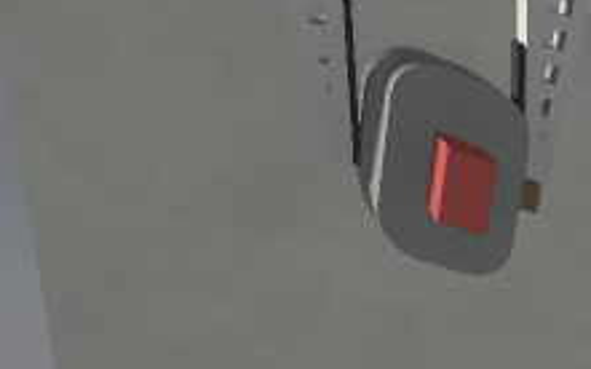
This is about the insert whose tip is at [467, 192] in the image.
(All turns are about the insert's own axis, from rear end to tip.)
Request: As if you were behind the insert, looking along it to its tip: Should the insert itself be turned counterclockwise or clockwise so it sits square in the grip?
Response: Clockwise
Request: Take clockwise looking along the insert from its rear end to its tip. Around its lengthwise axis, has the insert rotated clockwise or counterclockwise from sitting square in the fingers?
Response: Counterclockwise
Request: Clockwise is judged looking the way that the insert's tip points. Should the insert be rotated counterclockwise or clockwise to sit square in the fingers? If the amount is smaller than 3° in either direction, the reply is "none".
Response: Clockwise
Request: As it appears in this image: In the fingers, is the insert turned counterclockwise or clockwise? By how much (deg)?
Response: Clockwise, 9°
